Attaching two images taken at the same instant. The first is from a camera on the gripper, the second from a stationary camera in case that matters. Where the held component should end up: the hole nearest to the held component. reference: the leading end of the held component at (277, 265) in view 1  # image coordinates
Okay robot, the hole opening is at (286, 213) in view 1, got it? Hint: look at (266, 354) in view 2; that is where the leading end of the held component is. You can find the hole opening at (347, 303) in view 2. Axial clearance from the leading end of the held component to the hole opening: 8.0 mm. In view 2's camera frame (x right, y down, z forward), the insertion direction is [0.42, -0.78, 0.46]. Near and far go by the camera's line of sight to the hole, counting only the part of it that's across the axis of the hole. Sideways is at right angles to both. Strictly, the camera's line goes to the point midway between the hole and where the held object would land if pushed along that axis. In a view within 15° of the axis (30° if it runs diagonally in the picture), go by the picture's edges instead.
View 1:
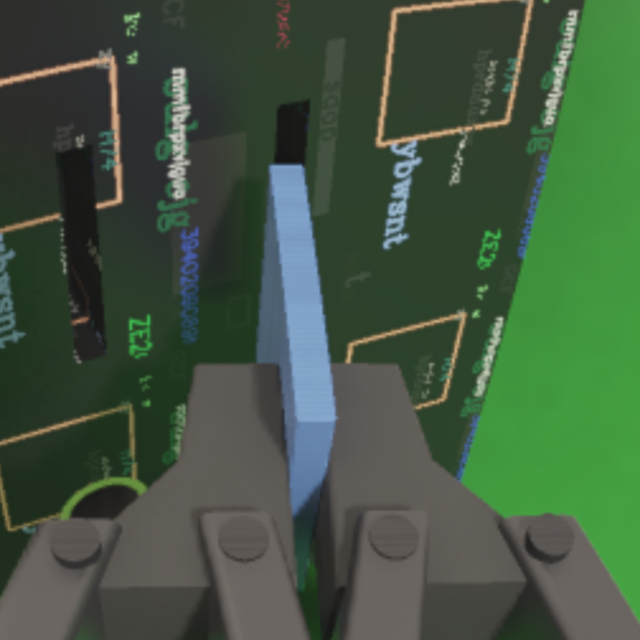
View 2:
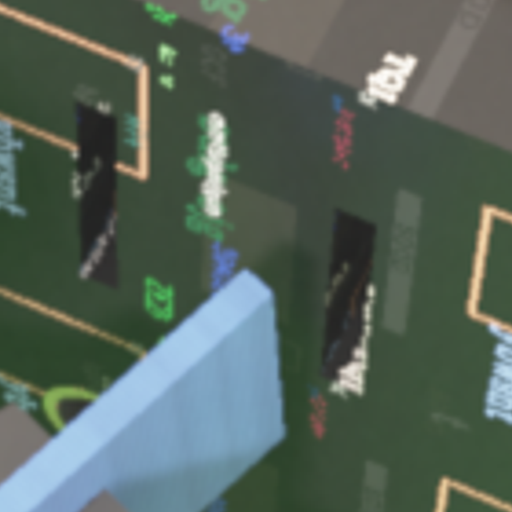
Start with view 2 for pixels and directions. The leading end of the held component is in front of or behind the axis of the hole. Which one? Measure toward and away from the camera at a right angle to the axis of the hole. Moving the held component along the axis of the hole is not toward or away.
behind

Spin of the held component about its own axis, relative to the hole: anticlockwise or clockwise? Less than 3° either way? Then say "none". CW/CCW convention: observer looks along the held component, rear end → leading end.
none

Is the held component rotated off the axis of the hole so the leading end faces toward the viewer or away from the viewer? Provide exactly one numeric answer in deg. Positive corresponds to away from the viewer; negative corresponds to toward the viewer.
-9.6

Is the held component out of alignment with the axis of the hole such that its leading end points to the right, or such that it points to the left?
right

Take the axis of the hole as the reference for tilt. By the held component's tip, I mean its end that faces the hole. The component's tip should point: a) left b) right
a
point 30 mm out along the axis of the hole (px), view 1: (402, 368)
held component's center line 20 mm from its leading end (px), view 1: (290, 394)
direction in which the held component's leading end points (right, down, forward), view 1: [0.01, -0.85, 0.52]
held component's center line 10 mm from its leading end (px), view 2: (191, 421)
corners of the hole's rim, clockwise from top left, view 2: (335, 207), (377, 224), (358, 392), (320, 376)
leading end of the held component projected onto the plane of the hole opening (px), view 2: (300, 290)
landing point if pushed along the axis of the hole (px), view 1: (250, 228)
